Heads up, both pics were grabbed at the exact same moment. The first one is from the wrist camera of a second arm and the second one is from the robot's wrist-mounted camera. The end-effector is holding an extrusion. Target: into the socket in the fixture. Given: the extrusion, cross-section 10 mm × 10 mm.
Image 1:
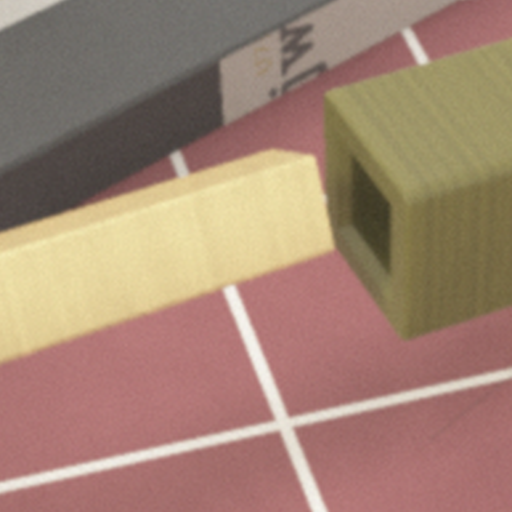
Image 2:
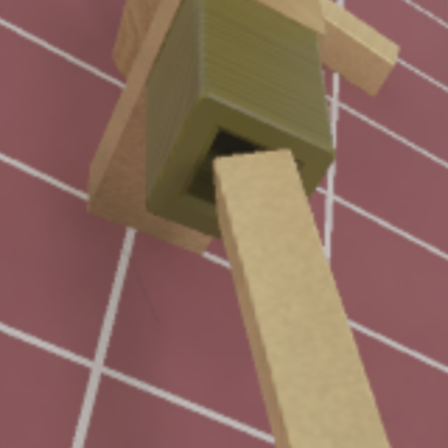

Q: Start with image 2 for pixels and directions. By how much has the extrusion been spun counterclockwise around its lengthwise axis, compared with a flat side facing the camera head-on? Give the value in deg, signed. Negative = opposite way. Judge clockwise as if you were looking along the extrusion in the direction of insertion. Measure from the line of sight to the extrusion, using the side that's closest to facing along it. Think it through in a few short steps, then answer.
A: Across its leading end, its midline runs from [215, 193] to [292, 183]
Square to the camera, that would run from [217, 199] to [291, 176]
So it's rolled about 11° clockwise
Final answer: -11

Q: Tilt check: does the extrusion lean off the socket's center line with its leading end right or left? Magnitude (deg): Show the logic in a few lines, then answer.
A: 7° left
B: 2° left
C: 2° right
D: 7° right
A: Leading end at [254, 188]
30 mm back along its center line: [301, 349]
If it were straight, that would be at [267, 355]
The difference has a component of 33.9 px right
At about 8.86 px/mm, that's 33.9 / 8.86 = 3.8 mm
Its tail end leans asin(3.8 / 30) = 7° that way, so its leading end points left
Final answer: A

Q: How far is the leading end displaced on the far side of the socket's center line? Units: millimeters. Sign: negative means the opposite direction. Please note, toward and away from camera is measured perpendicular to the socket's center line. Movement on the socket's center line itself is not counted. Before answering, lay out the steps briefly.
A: Image 2: leading end at [254, 188], socket at [239, 183]
Image 1: leading end at [301, 200], socket at [363, 217]
Let g be the gap along the axis, d the offset away from image 2's camera, and s the offset to the right in image 2
s ≈ 1.9 mm
In image 2 it looks 0.7 mm out along the axis: 0.59 g + 0.81 d - 0.01 s = 0.7
In image 1 it looks 5.5 mm out along the axis: 0.94 g + 0.07 d - 0.32 s = 5.5
Solving: g = 6.8 mm, d = -4.1 mm
Final answer: -4.1

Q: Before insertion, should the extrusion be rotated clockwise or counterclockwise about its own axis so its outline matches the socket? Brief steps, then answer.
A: Across its leading end, its midline runs from [215, 193] to [292, 183]
Matched to the socket, that would run from [219, 175] to [287, 199]
So it's rolled about 29° counterclockwise
Final answer: clockwise
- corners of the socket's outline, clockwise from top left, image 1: [340, 146], [386, 207], [386, 288], [342, 227]
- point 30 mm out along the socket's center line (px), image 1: [92, 301]
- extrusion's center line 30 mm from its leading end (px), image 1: [32, 287]
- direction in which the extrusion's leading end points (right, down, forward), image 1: [0.84, -0.32, 0.44]
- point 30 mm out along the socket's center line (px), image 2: [250, 340]
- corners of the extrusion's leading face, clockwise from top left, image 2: [212, 158], [291, 148], [292, 215], [218, 225]
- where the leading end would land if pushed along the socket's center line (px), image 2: [251, 155]
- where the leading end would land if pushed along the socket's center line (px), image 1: [361, 181]
